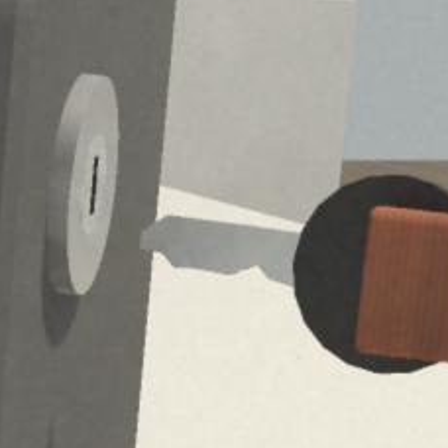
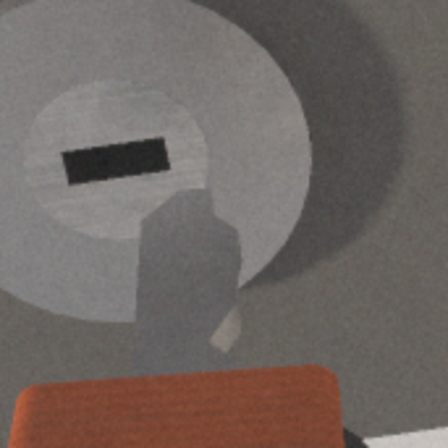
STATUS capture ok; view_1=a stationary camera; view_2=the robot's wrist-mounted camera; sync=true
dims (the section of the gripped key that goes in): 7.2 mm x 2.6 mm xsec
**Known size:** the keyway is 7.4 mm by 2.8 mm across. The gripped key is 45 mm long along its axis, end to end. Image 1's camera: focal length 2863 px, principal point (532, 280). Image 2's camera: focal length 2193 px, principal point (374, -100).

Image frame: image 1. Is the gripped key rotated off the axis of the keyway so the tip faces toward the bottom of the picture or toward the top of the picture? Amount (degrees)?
1 deg up

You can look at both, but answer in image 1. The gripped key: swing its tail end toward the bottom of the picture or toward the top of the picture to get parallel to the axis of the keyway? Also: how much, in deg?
1 deg up

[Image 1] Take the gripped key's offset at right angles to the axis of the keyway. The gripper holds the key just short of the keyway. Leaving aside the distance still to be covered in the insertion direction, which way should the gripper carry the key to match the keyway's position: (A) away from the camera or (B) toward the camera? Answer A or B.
B

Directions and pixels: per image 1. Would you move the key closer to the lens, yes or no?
Yes

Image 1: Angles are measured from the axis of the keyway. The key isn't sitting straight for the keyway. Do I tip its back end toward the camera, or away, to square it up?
Away

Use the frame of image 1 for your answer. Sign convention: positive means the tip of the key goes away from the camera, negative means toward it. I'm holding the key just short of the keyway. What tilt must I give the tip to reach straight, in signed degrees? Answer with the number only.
-6
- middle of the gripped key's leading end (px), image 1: (143, 239)
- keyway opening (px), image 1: (93, 185)
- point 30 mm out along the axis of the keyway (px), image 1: (329, 213)
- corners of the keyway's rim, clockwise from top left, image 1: (93, 157), (98, 155), (93, 213), (88, 216)
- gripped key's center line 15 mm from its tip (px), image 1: (258, 255)
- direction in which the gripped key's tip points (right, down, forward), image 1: [-0.98, -0.13, 0.16]
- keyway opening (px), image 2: (116, 160)
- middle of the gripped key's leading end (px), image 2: (197, 203)
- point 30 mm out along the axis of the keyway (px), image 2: (80, 428)
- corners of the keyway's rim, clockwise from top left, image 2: (60, 151), (163, 136), (171, 170), (69, 185)
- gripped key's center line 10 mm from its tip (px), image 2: (194, 302)
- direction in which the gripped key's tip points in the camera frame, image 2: [-0.05, -0.51, 0.86]
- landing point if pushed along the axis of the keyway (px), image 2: (200, 150)
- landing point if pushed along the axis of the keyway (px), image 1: (89, 233)
